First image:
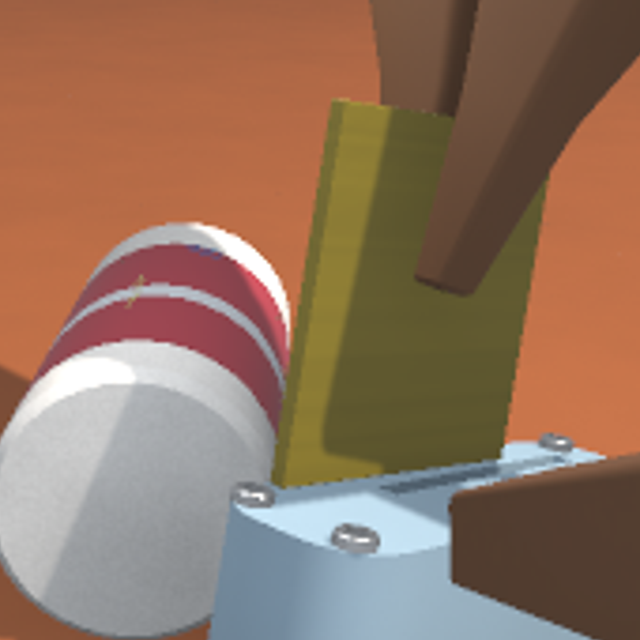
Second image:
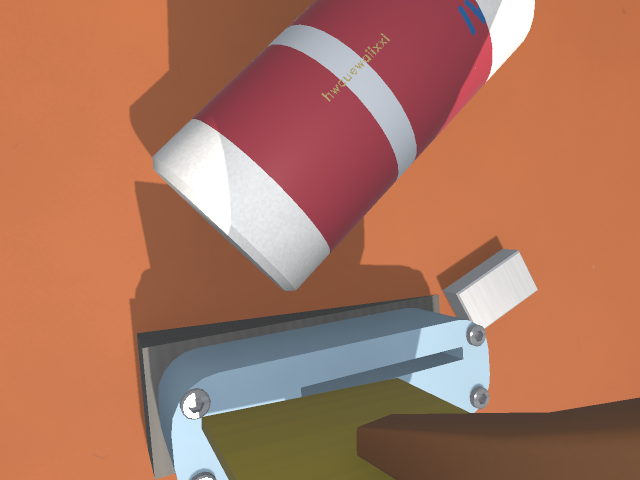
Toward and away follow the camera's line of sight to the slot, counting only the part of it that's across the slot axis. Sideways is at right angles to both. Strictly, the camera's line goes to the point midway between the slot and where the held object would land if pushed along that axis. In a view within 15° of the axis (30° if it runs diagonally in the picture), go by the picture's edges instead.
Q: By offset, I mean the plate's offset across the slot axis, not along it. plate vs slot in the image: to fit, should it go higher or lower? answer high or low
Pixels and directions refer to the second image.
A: high
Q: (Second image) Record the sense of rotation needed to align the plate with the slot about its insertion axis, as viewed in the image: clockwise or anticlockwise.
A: anticlockwise
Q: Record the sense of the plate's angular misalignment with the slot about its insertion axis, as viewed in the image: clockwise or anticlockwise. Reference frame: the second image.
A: clockwise
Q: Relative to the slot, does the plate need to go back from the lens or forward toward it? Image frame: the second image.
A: Back from the lens, 20 mm.
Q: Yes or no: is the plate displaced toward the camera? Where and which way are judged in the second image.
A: Yes
